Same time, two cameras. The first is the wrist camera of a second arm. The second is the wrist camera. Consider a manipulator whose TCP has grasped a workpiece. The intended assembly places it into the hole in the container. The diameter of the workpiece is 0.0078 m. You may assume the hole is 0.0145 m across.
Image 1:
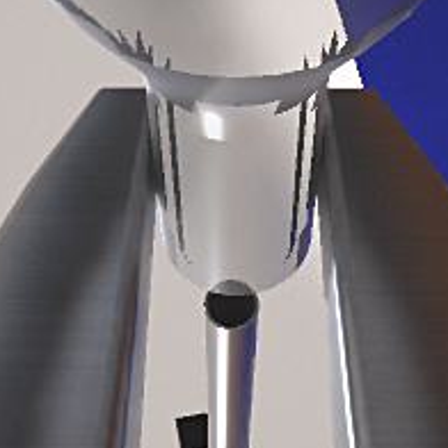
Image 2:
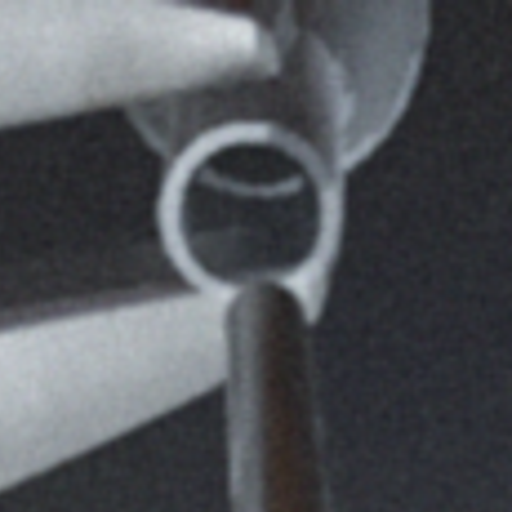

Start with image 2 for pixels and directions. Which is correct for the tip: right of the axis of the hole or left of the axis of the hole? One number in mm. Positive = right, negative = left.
2.0
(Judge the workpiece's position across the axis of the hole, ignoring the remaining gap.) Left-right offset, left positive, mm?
-2.0 mm
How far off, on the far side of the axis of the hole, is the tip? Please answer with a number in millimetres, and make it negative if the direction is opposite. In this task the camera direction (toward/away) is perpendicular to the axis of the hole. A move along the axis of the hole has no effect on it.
0.2
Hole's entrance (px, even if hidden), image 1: (236, 231)
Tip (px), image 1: (231, 304)
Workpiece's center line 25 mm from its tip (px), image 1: (230, 369)
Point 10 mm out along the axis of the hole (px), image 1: (236, 271)
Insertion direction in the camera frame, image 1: [0.00, -0.56, -0.83]
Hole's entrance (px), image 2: (250, 217)
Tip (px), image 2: (265, 323)
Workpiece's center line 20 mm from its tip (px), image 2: (274, 427)
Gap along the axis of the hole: 22.9 mm
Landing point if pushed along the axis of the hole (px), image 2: (270, 220)
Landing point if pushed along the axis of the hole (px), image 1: (230, 218)
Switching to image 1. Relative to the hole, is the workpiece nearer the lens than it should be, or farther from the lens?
Farther
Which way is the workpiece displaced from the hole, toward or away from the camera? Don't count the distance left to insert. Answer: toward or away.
away
